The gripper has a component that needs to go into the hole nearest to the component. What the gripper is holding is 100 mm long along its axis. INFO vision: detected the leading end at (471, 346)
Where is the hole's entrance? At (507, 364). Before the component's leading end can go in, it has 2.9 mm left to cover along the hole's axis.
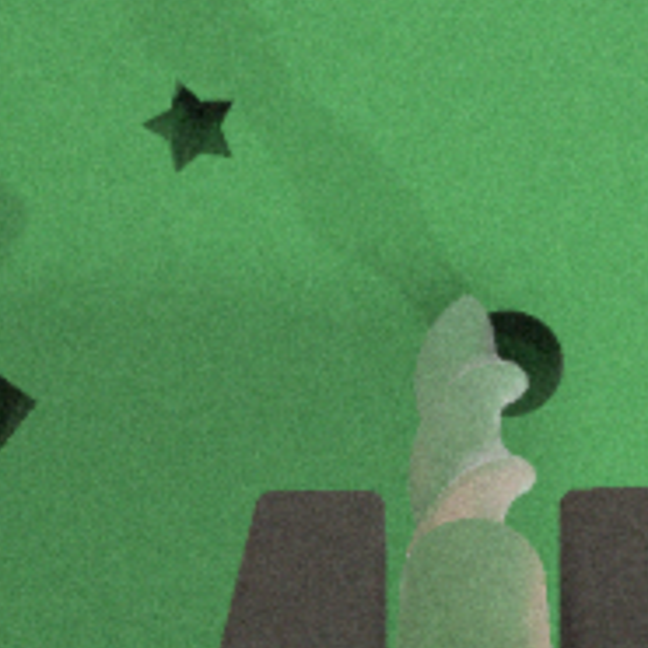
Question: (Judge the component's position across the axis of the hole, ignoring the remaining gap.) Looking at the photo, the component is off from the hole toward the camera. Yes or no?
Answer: Yes
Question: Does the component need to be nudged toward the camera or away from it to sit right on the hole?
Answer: Away from it
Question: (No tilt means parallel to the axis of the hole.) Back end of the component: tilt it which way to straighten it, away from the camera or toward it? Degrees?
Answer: Away from the camera, 3°
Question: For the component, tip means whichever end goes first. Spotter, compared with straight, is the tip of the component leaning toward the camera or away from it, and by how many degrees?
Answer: Away from the camera, 3°
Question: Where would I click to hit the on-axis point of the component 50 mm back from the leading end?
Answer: (472, 552)
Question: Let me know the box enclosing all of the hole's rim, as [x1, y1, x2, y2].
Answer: [450, 310, 564, 417]
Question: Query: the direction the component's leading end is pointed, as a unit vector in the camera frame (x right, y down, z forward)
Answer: [0.00, -0.19, 0.98]
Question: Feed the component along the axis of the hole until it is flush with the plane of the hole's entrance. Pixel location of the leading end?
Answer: (470, 335)
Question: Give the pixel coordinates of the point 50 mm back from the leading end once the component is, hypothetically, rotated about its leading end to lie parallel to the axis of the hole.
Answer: (473, 588)
